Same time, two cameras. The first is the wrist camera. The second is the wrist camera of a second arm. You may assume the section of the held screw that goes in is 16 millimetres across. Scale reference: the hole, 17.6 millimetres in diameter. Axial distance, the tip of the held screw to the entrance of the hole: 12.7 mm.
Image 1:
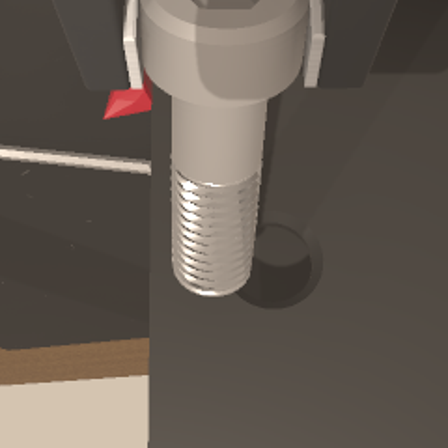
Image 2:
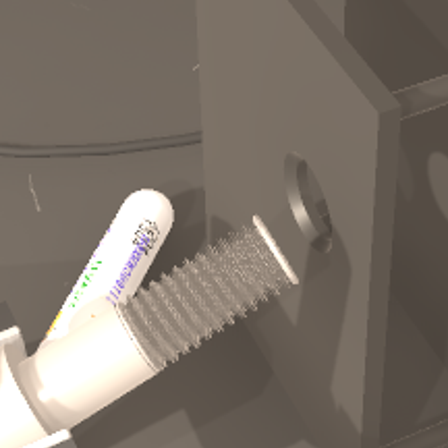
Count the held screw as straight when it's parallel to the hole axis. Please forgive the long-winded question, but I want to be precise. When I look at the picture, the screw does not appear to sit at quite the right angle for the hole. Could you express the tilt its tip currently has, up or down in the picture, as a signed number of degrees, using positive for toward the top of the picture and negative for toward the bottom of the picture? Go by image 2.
+12°
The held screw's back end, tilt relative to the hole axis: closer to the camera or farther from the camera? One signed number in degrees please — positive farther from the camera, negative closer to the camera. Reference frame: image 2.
+18
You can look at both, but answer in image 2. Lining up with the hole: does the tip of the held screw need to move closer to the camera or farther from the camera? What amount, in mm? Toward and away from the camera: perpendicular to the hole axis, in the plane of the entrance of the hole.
farther, 12.2 mm
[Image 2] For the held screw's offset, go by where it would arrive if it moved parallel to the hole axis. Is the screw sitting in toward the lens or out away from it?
in
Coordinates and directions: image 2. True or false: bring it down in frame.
False
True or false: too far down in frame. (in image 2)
True
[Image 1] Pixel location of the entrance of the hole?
x=271, y=259
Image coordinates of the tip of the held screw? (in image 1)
x=211, y=266
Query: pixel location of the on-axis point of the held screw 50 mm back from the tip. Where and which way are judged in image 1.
x=220, y=71
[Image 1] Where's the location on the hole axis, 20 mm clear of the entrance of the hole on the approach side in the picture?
x=278, y=229
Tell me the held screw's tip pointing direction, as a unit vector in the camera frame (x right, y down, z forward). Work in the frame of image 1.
[0.04, 0.69, 0.72]
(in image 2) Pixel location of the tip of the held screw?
x=278, y=247
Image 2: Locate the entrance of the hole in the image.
x=307, y=202
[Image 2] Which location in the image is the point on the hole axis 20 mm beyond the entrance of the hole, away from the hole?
x=217, y=234
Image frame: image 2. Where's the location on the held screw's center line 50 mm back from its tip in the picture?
x=56, y=388
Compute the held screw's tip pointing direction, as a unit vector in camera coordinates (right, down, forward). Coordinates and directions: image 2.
[0.85, -0.53, 0.03]
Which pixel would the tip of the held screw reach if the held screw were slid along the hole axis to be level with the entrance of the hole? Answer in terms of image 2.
x=337, y=226
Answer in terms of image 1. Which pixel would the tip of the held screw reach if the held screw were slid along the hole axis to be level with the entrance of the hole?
x=211, y=282
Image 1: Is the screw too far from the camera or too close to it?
Too close to the camera, by 7.0 mm.
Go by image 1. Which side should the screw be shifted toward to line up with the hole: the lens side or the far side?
the far side
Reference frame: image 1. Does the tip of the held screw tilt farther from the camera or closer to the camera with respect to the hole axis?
closer
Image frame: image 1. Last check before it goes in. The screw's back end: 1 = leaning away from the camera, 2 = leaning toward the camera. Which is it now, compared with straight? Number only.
1
